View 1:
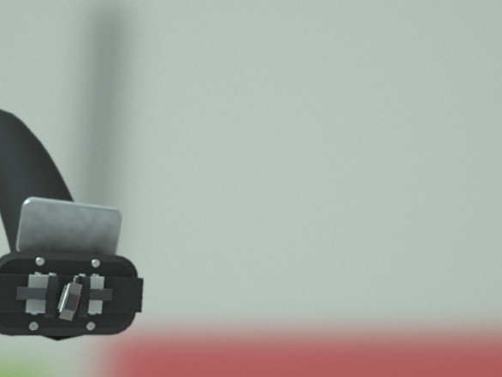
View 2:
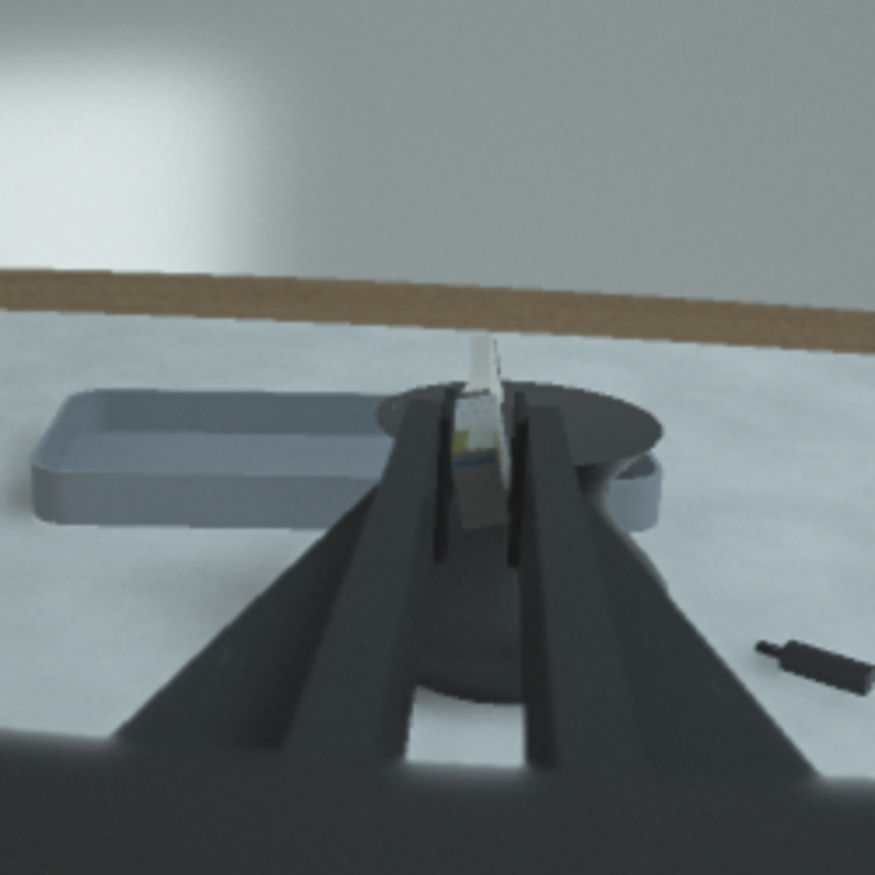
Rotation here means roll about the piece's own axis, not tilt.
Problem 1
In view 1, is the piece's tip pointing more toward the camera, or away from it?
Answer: toward

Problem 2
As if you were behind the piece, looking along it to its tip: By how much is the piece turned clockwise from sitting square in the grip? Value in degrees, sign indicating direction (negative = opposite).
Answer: -13

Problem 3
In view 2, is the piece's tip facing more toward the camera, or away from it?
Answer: away

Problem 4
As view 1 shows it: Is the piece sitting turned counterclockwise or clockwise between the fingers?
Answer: clockwise

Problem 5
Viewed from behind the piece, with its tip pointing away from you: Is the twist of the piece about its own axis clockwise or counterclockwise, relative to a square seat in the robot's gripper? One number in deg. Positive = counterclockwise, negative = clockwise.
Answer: 13
